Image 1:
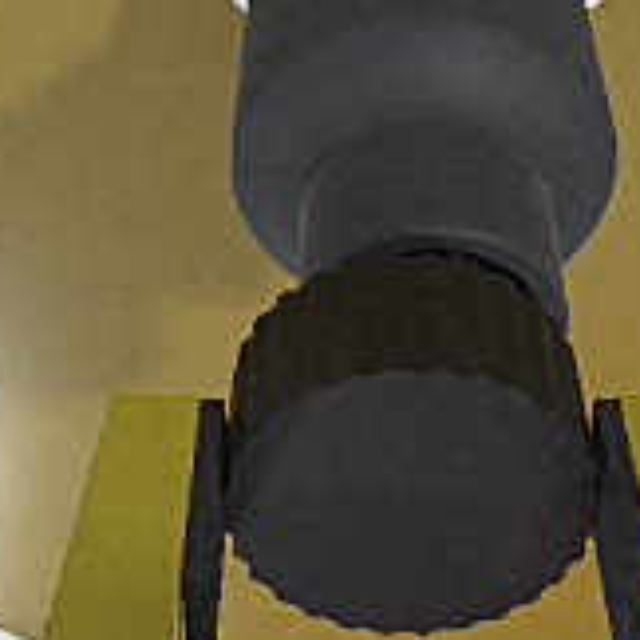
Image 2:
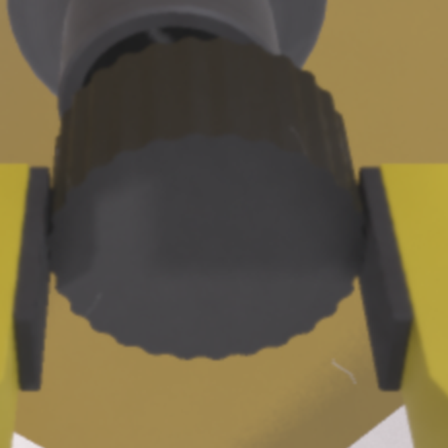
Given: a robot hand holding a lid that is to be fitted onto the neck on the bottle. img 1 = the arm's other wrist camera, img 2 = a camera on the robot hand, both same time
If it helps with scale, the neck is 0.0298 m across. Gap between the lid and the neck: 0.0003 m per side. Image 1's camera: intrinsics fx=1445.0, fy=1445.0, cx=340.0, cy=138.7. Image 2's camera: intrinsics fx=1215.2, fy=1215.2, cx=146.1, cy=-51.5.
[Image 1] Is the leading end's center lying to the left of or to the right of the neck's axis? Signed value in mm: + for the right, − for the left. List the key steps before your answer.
Leading end at (404, 390), neck at (432, 332)
Gap along the axis ≈ 9.0 mm
Pushed straight on, it lands at (402, 328)
Its miss has a component of 29.3 px to the left
Scale that way ≈ 9.22 px/mm
Offset = 29.3 / 9.22 = 3.2 mm
Answer: -3.2
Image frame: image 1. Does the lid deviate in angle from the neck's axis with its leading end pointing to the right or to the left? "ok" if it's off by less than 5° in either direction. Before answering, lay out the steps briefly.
Leading end at (404, 390)
10 mm back along its center line: (408, 460)
If it were straight, that would be at (407, 467)
The difference has a component of 1.6 px to the right
At about 10.21 px/mm, that's 1.6 / 10.21 = 0.2 mm
Its back end leans asin(0.2 / 10) = 1° that way, so its leading end points to the left
Answer: ok
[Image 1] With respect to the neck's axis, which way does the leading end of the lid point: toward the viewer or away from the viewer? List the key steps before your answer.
If it were straight, the lid would be seen about 48° from end-on
It's seen about 43° from end-on
Its back end leans 48 - 43 = 5° toward the viewer, so its leading end points away from the viewer
Answer: Away
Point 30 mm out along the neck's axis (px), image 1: (444, 566)
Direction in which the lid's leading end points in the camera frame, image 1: [0.00, -0.54, 0.84]
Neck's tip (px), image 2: (172, 107)
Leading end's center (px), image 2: (200, 153)
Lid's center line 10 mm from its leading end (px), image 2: (204, 212)
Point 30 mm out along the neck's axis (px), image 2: (180, 269)
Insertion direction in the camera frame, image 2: [-0.01, -0.46, 0.89]
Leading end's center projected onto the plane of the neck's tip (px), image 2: (197, 110)
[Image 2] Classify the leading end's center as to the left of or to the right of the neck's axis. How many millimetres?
3.2 mm right
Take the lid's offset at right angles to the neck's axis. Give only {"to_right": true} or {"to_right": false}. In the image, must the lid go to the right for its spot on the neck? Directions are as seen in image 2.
{"to_right": false}
